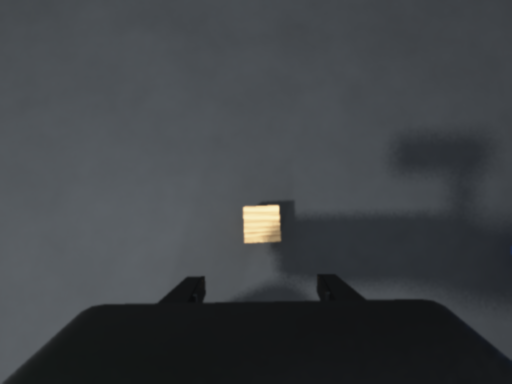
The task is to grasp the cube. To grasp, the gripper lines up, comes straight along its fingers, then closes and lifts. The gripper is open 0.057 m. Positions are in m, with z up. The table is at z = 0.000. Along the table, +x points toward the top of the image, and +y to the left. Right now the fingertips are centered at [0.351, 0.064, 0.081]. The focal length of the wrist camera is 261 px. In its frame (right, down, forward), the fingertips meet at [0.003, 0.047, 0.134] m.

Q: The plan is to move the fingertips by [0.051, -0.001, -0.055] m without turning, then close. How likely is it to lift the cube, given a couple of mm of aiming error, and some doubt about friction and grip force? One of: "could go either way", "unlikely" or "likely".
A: could go either way

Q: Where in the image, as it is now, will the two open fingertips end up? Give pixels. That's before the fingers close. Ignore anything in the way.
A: [224, 203] and [299, 202]
